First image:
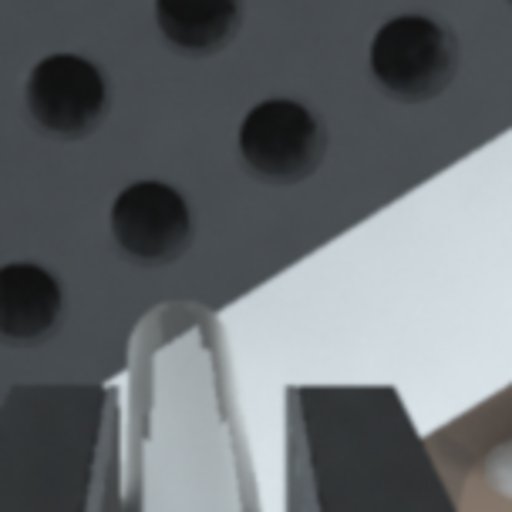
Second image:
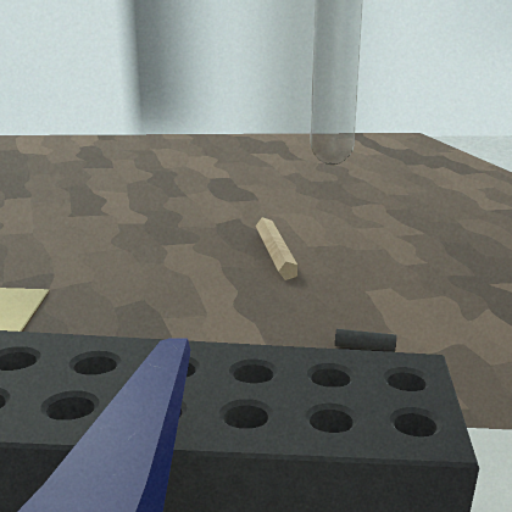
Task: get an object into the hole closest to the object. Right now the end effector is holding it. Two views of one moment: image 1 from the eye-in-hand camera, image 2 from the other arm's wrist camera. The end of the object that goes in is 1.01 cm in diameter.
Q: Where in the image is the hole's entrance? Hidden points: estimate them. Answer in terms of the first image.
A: [149, 221]
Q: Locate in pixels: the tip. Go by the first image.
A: [179, 338]
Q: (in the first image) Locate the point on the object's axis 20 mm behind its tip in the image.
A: [184, 401]
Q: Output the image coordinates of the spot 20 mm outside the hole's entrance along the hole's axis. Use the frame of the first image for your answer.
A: [146, 256]
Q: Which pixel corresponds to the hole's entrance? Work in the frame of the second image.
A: [331, 374]
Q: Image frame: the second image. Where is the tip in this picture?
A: [331, 164]
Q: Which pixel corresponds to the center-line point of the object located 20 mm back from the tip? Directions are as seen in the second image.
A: [335, 71]
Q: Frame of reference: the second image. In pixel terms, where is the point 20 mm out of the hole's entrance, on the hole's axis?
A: [336, 306]
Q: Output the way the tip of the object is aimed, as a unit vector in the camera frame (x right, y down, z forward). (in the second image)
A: [-0.06, 0.87, 0.48]
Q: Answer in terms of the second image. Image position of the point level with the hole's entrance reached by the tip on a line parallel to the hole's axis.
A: [317, 370]
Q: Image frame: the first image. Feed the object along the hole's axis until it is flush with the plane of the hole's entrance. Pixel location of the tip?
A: [180, 219]
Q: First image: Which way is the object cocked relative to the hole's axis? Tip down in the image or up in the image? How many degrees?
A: Down, 1 deg
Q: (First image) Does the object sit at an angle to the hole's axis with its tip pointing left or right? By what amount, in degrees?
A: Left, 1 deg
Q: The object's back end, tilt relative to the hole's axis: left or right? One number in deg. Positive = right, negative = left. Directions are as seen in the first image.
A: 1
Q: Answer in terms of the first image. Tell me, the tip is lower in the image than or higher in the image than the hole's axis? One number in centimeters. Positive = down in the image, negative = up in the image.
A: -0.02
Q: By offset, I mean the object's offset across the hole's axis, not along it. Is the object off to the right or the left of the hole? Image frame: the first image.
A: It's off to the right.
